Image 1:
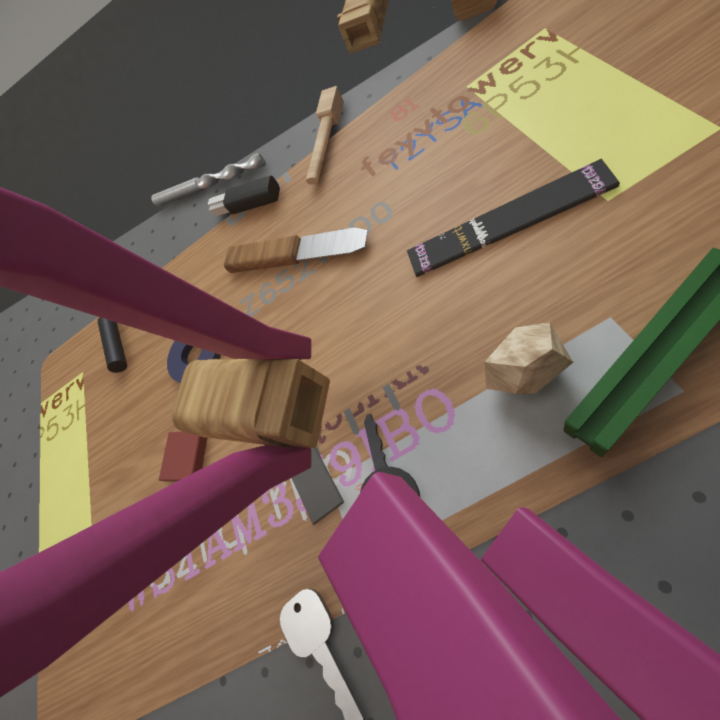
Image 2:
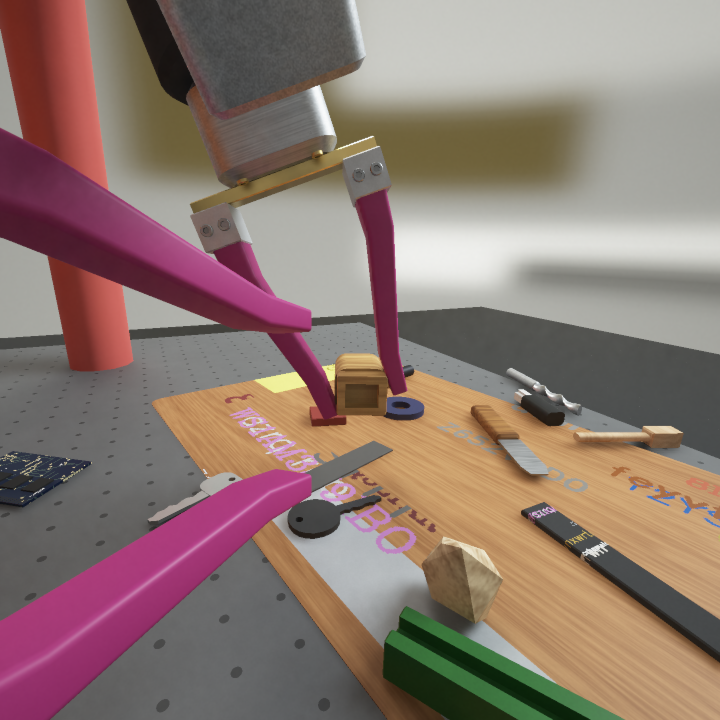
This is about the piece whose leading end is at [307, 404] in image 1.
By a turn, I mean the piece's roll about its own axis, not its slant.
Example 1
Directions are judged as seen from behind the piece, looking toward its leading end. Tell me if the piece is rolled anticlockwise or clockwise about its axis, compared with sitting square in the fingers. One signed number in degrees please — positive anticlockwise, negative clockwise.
20
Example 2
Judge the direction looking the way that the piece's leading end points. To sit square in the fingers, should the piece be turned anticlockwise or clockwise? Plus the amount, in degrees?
20° clockwise
